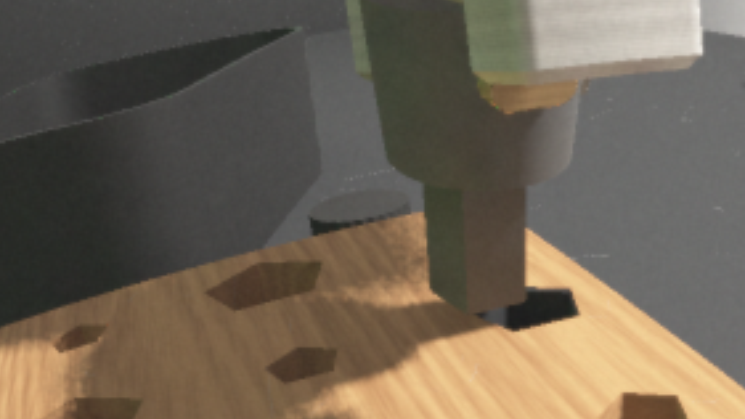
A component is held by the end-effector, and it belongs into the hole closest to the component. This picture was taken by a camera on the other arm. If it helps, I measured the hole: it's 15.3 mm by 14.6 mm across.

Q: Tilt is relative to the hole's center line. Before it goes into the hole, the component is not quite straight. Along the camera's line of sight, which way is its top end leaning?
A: Toward the camera
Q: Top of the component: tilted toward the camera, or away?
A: Toward
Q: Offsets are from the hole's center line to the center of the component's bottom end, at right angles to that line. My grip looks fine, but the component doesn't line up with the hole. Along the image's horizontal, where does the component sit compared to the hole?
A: To the left of it.
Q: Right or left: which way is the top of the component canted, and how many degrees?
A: Right, 3 degrees
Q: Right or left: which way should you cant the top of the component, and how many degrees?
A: Left, 3 degrees
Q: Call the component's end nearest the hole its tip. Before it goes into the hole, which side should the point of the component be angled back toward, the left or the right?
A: It should be angled back toward the right.
